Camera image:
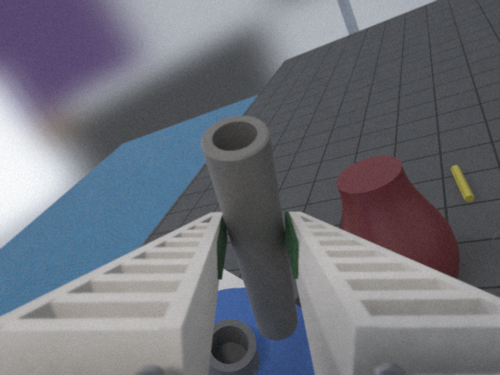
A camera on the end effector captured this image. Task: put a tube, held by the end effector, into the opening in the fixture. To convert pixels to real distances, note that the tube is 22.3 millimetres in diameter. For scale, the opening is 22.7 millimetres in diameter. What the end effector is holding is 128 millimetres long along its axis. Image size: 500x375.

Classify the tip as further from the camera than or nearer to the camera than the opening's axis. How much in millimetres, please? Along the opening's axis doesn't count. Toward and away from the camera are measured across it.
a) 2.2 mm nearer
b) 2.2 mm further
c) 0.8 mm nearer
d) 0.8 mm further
b
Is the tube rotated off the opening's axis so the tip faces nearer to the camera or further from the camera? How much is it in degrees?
1° further
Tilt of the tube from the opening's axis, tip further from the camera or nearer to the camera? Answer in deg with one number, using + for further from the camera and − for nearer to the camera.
1
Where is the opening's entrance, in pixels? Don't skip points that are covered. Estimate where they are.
(229, 344)
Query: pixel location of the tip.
(277, 320)
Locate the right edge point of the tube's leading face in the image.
(297, 319)
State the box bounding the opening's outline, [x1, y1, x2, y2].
[209, 325, 248, 363]
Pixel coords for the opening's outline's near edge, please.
(228, 364)
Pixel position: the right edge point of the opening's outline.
(248, 344)
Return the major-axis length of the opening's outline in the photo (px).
39
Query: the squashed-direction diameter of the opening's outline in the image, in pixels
38
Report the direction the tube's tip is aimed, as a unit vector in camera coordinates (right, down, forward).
[0.15, 0.69, 0.71]
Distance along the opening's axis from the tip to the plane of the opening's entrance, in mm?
25.4 mm
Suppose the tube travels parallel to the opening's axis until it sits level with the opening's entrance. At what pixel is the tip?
(275, 340)
